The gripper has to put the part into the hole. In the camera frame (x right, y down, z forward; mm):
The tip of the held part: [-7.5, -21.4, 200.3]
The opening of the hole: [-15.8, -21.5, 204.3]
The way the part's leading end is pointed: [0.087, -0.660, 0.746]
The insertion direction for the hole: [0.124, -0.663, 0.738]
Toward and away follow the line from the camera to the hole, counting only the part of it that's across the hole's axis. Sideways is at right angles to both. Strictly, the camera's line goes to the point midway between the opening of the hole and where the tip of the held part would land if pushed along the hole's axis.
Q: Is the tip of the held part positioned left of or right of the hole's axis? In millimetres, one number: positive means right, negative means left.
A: +7.7
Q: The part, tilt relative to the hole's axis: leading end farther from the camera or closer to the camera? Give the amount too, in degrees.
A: farther, 1°
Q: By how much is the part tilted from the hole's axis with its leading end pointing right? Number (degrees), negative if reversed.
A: -2
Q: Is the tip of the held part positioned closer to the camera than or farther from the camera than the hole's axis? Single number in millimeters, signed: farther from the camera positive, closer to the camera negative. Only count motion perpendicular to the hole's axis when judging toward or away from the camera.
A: -4.8
